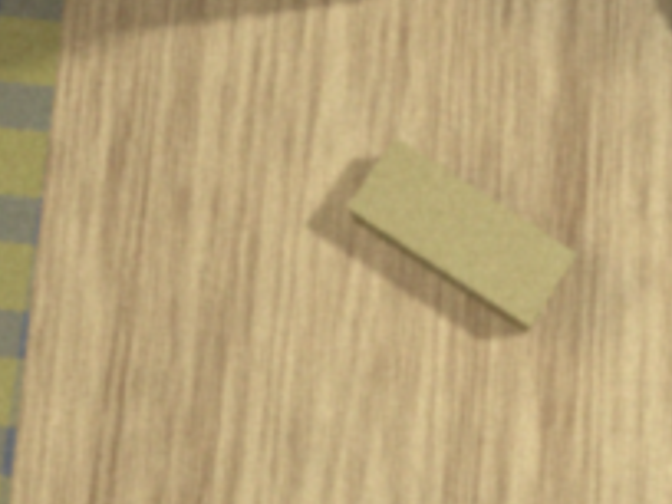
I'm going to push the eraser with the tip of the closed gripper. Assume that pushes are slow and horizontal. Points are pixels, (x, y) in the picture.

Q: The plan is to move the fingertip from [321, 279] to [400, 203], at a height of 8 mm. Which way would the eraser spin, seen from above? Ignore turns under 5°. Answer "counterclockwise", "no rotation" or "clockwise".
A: clockwise
